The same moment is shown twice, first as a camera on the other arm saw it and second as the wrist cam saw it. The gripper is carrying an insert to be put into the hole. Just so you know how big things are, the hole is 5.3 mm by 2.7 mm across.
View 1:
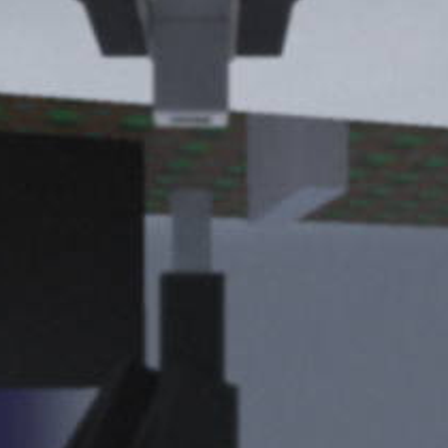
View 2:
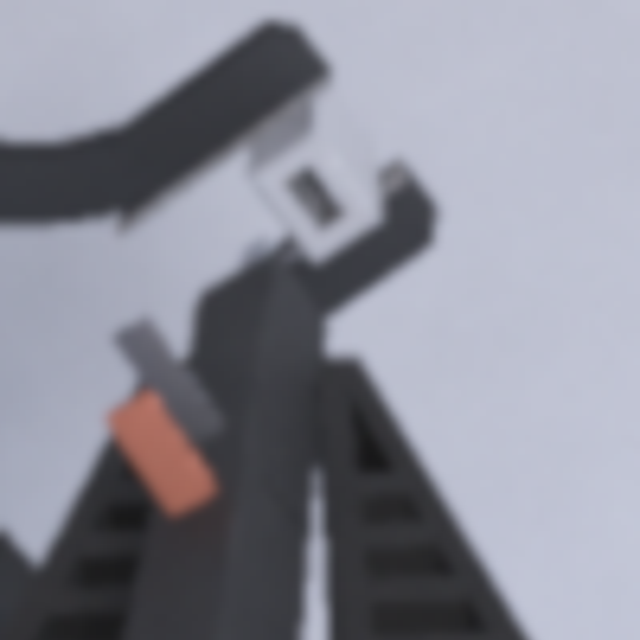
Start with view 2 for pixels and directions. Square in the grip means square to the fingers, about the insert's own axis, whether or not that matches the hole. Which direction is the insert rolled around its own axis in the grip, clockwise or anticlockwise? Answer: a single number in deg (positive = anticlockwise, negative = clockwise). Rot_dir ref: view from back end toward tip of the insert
31
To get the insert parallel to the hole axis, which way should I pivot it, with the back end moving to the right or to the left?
Right
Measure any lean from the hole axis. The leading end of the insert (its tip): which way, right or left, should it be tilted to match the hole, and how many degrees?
Left, 2°
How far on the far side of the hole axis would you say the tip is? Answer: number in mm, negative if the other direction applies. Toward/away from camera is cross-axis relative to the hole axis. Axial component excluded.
3
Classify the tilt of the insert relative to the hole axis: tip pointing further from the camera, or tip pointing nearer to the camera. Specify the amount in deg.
1 degree nearer
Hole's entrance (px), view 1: (191, 120)
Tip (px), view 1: (191, 192)
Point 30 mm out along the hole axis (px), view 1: (191, 349)
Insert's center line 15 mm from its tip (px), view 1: (191, 310)
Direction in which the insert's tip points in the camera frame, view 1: [0.00, -1.00, 0.01]
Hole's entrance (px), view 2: (314, 199)
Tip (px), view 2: (271, 265)
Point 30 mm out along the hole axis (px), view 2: (313, 322)
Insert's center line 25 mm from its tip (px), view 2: (253, 385)
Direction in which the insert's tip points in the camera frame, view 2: [0.01, -0.34, 0.94]
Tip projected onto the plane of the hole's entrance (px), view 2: (273, 226)
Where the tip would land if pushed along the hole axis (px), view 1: (191, 111)
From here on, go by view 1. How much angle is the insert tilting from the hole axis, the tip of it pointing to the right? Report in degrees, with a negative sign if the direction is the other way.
0
